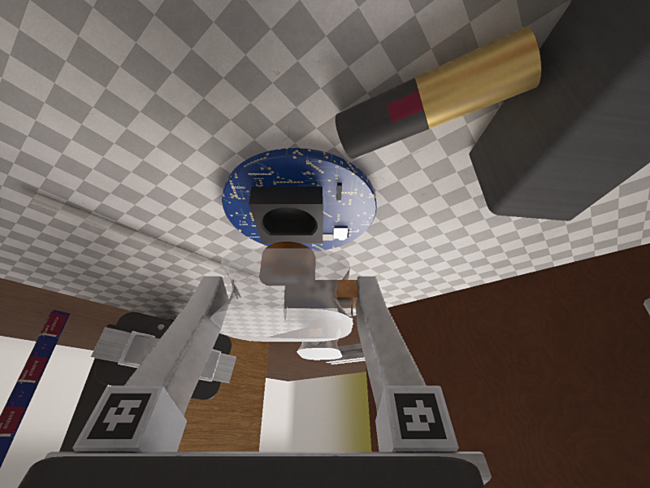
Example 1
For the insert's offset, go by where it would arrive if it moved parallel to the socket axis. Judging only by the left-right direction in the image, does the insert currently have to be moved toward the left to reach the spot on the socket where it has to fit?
Yes
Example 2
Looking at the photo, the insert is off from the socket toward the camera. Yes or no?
Yes
